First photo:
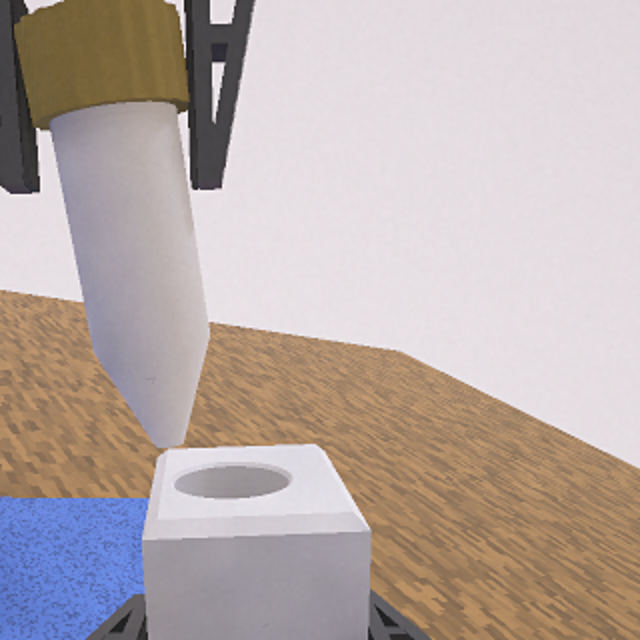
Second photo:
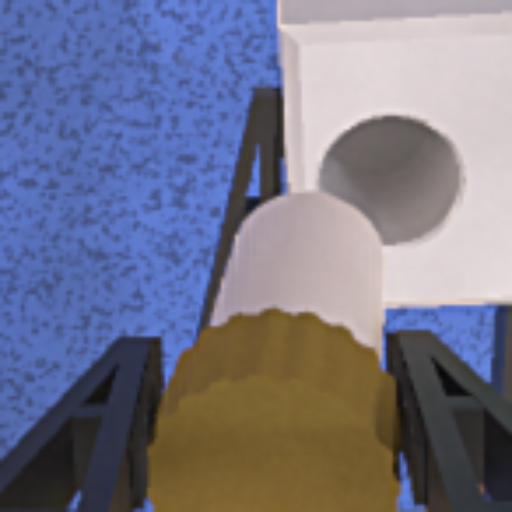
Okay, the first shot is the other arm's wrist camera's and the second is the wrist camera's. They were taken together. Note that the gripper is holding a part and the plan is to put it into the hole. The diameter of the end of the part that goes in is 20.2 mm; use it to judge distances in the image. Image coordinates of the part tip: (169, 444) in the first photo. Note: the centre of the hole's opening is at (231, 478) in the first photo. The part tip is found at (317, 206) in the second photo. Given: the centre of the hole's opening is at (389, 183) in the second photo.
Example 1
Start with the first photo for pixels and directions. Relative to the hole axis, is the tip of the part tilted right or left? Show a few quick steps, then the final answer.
Tip at (169, 444)
50 mm back along its center line: (117, 143)
If it were straight, that would be at (154, 139)
The difference has a component of 36.7 px left
At about 6.32 px/mm, that's 36.7 / 6.32 = 5.8 mm
Its tail end leans asin(5.8 / 50) = 7° that way, so its tip points right
=> right
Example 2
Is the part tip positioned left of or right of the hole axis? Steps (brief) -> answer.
Tip at (169, 444), hole at (231, 478)
Gap along the axis ≈ 6.9 mm
Pushed straight in, it lands at (171, 481)
Its miss has a component of 59.8 px left
Scale that way ≈ 5.52 px/mm
Offset = 59.8 / 5.52 = 10.8 mm
=> left
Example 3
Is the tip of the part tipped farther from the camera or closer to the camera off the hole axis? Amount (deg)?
1 deg closer
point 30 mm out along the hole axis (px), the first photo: (226, 310)
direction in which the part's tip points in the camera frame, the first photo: [0.14, 0.95, 0.29]
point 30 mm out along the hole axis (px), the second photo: (412, 278)
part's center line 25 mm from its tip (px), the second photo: (304, 287)
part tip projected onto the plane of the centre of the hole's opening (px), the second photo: (315, 187)
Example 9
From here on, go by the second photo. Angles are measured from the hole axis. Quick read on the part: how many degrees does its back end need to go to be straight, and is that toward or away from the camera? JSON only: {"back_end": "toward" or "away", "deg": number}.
{"back_end": "away", "deg": 2}
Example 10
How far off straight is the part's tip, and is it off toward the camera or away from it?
2°, away from the camera
